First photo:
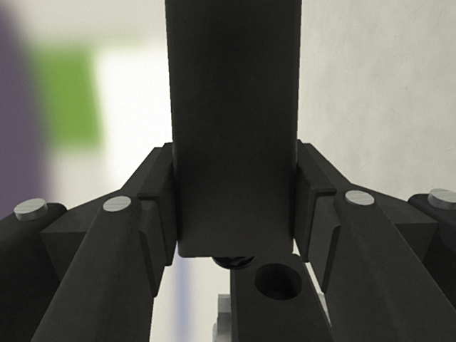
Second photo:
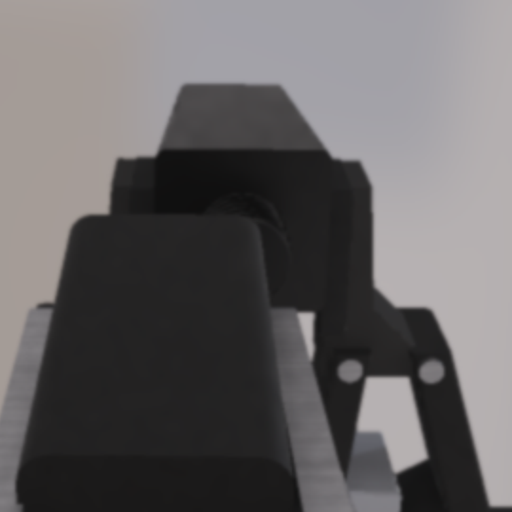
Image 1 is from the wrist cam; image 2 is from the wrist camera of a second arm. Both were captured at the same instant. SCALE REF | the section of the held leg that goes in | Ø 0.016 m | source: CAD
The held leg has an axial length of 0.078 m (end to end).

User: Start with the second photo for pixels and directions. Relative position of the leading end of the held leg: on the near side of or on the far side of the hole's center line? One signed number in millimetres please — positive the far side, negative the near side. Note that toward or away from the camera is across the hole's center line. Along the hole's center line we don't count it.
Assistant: 0

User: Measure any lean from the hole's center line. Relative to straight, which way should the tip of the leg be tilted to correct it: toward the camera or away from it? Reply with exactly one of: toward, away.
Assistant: away

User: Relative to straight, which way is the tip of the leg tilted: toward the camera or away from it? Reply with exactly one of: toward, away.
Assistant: toward
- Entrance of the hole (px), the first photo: [277, 280]
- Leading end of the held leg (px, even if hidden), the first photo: [234, 252]
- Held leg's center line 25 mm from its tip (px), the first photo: [233, 187]
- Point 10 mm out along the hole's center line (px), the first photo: [279, 256]
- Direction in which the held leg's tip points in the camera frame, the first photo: [0.02, 0.89, 0.45]
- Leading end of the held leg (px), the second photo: [244, 262]
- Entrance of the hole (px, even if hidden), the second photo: [152, 299]
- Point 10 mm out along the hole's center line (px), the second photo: [154, 269]
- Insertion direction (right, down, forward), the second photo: [-0.02, 0.45, -0.89]
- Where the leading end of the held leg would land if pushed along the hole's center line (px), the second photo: [248, 294]
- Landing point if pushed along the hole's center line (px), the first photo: [234, 279]
